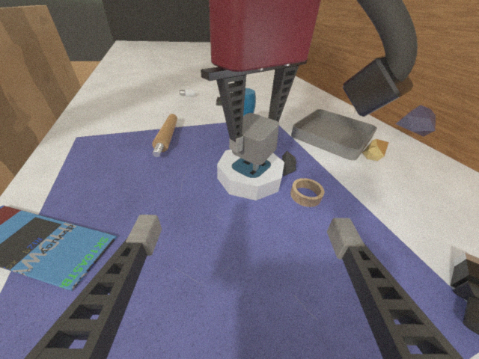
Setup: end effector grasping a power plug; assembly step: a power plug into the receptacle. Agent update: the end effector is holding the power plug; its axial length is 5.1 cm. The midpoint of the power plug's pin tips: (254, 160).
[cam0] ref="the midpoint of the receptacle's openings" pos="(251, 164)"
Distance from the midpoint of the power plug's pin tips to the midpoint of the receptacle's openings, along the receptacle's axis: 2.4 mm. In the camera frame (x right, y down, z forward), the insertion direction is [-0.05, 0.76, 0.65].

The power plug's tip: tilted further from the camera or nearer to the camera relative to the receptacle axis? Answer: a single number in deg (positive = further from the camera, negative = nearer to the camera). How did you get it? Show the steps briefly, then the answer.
If it were straight, the power plug would be seen about 55° from end-on
It's seen about 47° from end-on
Its tail end leans 55 - 47 = 8° nearer to the camera, so its tip points further from the camera
=> 8
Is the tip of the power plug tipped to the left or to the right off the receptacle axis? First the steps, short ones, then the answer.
Tip at (254, 160)
50 mm back along its center line: (254, 126)
If it were straight, that would be at (259, 123)
The difference has a component of 4.4 px to the left
At about 0.94 px/mm, that's 4.4 / 0.94 = 4.7 mm
Its tail end leans asin(4.7 / 50) = 5° that way, so its tip points to the right
=> Right
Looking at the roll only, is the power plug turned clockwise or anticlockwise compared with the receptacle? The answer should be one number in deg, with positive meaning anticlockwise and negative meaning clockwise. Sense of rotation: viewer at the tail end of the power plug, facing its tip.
1
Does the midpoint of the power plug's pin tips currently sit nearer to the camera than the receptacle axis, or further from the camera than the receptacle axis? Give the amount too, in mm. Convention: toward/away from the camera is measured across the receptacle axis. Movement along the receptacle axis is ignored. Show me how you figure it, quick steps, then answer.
Tip at (254, 160), receptacle at (251, 164)
Gap along the axis ≈ 2.4 mm
Pushed straight in, it lands at (254, 162)
Its miss has a component of 2.7 px further from the camera
Scale that way ≈ 0.48 px/mm
Offset = 2.7 / 0.48 = 5.6 mm
=> Further, 5.6 mm
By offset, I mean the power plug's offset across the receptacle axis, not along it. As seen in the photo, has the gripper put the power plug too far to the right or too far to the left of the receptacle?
It has put it too far to the right.
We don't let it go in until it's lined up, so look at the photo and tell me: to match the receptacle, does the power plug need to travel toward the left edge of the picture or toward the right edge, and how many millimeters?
Toward the left edge, 2.8 mm
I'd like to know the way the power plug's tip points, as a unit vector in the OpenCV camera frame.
[0.06, 0.67, 0.74]
